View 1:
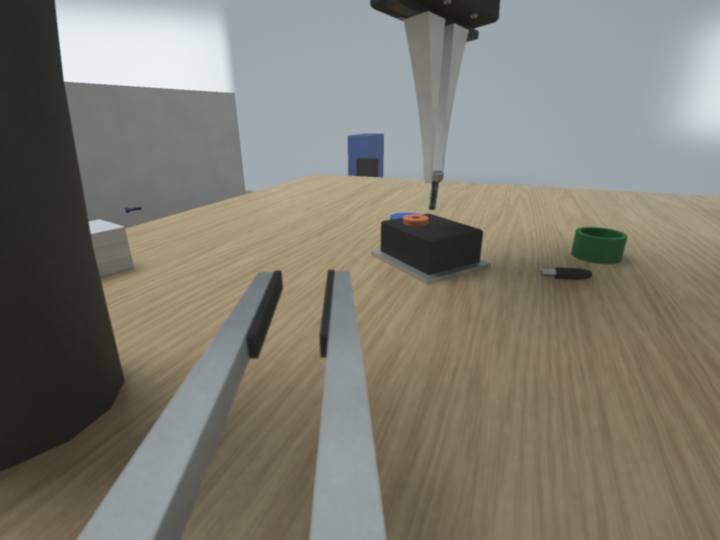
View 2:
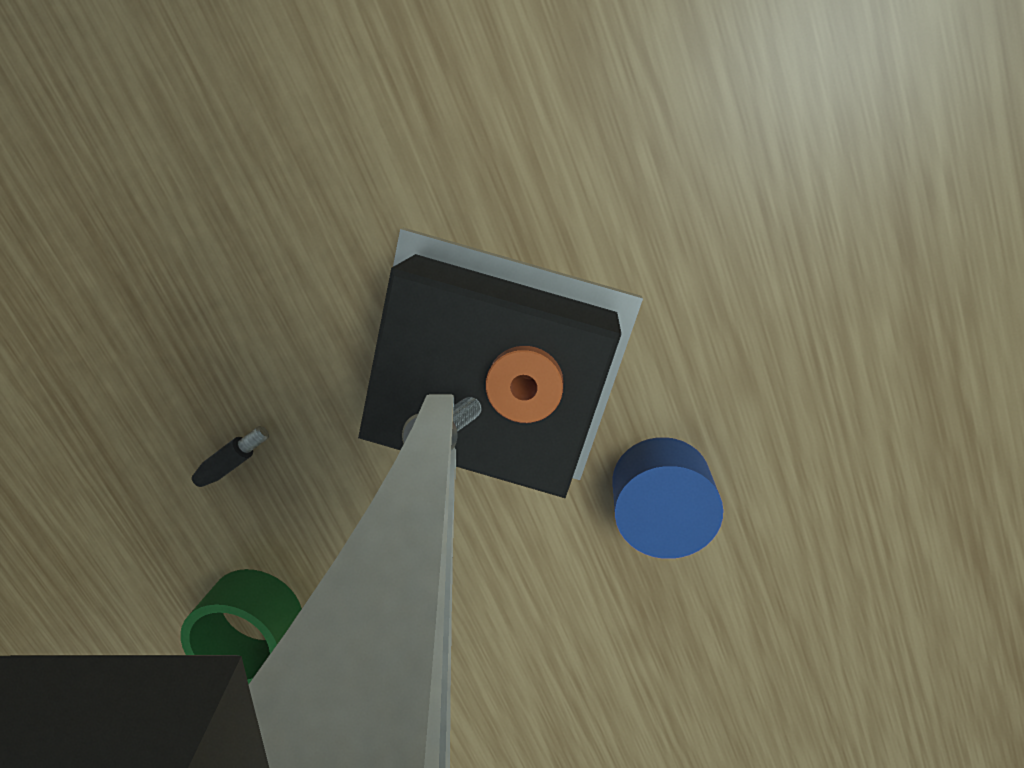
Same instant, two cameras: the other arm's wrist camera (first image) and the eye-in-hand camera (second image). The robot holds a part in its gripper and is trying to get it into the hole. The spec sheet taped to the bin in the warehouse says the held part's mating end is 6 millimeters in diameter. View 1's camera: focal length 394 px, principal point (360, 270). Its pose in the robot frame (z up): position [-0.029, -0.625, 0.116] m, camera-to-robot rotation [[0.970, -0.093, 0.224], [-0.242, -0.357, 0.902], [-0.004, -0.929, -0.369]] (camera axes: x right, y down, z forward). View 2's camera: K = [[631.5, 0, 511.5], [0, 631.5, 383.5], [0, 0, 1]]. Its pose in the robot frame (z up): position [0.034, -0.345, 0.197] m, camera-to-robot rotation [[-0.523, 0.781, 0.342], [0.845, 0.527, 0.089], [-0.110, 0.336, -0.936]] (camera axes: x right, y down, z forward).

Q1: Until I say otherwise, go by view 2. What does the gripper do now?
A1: Tilt the part's rear end 12° right and 5° away from the camera, pivoting on its tip. Shift the part 11 mm right and 7 mm toward the camera. Then push it straight in.
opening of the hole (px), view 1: (415, 217)
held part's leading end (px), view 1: (431, 208)
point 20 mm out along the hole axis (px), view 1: (417, 193)
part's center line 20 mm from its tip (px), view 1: (434, 185)
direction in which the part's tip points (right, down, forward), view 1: [-0.02, 0.83, 0.56]
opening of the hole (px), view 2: (523, 387)
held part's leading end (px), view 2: (471, 407)
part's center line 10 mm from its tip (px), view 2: (457, 416)
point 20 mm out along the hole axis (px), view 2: (516, 415)
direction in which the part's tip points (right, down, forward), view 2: [0.27, -0.19, 0.94]
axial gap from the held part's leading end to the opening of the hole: 9 mm
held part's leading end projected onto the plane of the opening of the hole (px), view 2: (476, 395)
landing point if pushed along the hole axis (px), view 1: (431, 219)

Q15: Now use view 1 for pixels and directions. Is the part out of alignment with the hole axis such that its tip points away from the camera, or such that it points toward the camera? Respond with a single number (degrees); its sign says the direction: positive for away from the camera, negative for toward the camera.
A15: 12

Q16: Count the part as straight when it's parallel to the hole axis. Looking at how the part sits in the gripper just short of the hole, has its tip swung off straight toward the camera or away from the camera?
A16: Its tip has swung 12° away from the camera.

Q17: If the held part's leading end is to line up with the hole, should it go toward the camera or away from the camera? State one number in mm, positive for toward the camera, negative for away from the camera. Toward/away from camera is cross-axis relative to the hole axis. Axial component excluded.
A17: -5
